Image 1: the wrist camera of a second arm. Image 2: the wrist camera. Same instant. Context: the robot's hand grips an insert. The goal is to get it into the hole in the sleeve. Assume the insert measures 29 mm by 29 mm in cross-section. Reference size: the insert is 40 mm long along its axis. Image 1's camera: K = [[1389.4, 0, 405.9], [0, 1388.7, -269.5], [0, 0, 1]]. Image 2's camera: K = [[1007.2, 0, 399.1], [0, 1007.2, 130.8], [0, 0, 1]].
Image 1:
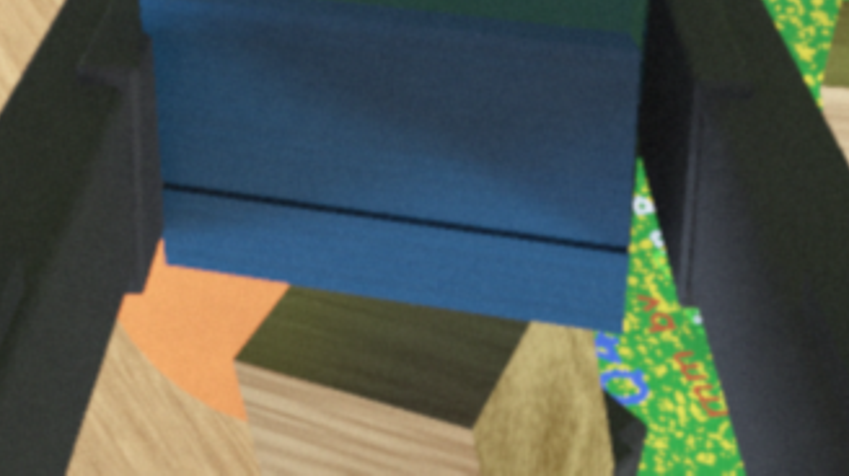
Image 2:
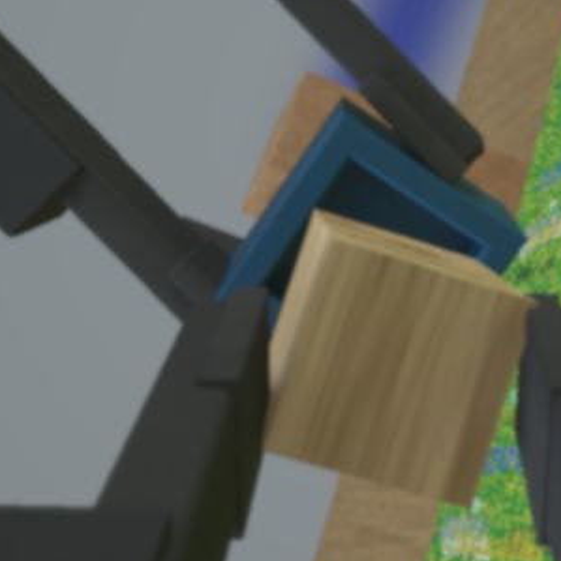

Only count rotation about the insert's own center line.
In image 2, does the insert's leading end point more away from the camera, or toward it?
away
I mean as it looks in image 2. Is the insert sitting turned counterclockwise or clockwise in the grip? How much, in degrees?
clockwise, 17.1°
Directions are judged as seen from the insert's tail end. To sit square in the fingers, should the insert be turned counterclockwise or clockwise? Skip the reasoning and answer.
counterclockwise
